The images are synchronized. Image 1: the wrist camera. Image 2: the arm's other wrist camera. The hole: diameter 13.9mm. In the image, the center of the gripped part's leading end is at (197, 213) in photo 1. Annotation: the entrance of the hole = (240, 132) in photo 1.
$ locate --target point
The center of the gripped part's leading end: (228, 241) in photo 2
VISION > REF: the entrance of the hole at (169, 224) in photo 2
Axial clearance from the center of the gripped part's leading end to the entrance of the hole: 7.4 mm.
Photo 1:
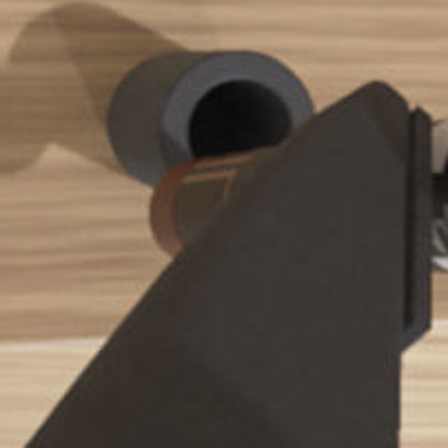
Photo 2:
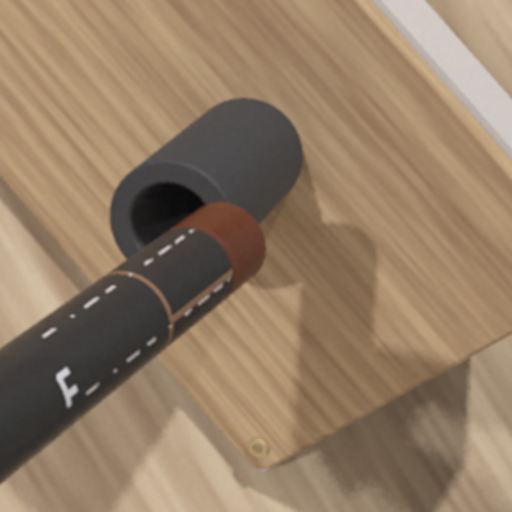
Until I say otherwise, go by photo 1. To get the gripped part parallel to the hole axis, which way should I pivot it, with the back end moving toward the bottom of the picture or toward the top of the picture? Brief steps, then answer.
Leading end at (197, 213)
50 mm back along its center line: (360, 202)
If it were straight, that would be at (321, 260)
The difference has a component of 56.0 px toward the top of the picture
At about 10.57 px/mm, that's 56.0 / 10.57 = 5.3 mm
Its back end leans asin(5.3 / 50) = 6° that way, so its leading end points toward the bottom of the picture
Final answer: down
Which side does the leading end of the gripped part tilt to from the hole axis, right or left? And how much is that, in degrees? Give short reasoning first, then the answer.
Leading end at (197, 213)
50 mm back along its center line: (360, 202)
If it were straight, that would be at (321, 260)
The difference has a component of 41.2 px right
At about 10.04 px/mm, that's 41.2 / 10.04 = 4.1 mm
Its back end leans asin(4.1 / 50) = 5° that way, so its leading end points left
Final answer: 5° left
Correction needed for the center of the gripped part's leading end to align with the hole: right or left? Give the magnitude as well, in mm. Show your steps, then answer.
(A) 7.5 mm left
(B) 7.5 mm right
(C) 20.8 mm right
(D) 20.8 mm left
Leading end at (197, 213), hole at (240, 132)
Gap along the axis ≈ 7.4 mm
Pushed straight in, it lands at (183, 208)
Its miss has a component of 56.8 px left
Scale that way ≈ 7.58 px/mm
Offset = 56.8 / 7.58 = 7.5 mm
Final answer: B
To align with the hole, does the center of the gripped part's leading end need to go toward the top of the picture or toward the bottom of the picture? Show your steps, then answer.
Leading end at (197, 213), hole at (240, 132)
Gap along the axis ≈ 7.4 mm
Pushed straight in, it lands at (183, 208)
Its miss has a component of 74.6 px toward the bottom of the picture
Scale that way ≈ 7.75 px/mm
Offset = 74.6 / 7.75 = 9.6 mm
Final answer: up
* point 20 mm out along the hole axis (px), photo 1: (284, 138)
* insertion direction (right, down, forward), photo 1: [-0.35, -0.01, 0.93]
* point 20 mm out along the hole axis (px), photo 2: (120, 270)
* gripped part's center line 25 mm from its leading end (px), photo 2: (144, 305)
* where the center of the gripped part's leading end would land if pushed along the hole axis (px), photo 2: (243, 224)
